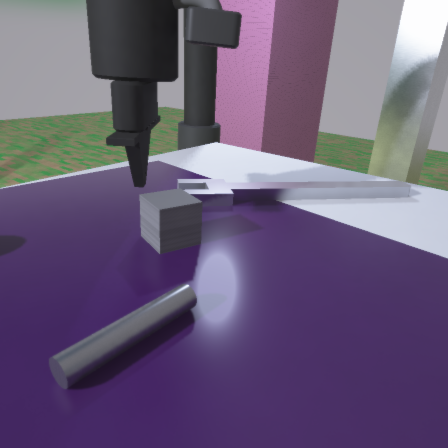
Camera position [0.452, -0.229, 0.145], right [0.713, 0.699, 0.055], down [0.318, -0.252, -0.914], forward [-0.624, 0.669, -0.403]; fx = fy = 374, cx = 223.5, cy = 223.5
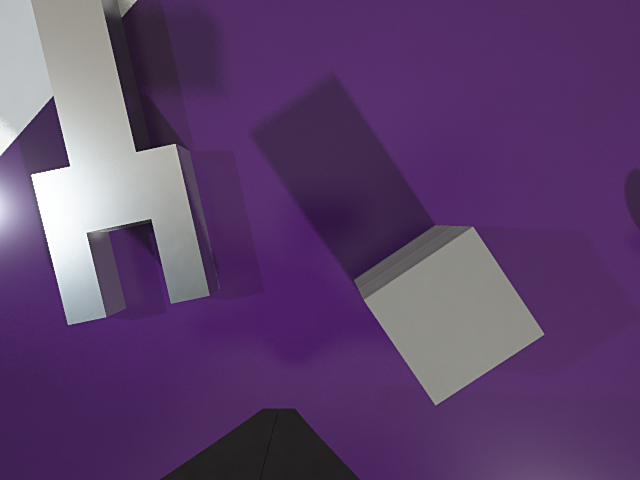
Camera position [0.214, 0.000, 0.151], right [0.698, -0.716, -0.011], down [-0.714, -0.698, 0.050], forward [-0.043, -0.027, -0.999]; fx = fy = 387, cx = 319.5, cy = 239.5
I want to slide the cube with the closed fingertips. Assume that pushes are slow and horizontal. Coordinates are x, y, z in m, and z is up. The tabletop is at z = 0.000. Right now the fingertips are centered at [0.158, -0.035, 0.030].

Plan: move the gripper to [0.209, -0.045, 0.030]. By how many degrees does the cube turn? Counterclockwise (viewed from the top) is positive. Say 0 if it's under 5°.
0

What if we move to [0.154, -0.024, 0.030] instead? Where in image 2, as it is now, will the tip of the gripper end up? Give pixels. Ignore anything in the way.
[245, 404]

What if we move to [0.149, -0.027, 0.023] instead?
[247, 413]
